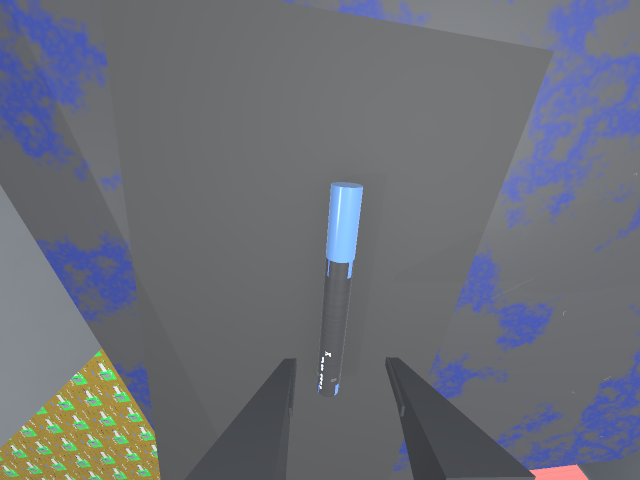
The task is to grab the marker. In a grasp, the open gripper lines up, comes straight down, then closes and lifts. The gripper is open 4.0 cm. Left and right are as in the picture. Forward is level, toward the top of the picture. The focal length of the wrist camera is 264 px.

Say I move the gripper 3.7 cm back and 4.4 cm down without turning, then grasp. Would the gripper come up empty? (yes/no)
no

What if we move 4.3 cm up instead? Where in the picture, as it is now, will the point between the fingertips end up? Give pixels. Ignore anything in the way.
(353, 474)

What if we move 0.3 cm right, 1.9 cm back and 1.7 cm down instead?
(342, 361)

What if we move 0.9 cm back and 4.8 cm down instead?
(334, 313)

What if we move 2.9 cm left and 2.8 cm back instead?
(280, 405)

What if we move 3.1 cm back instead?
(339, 409)
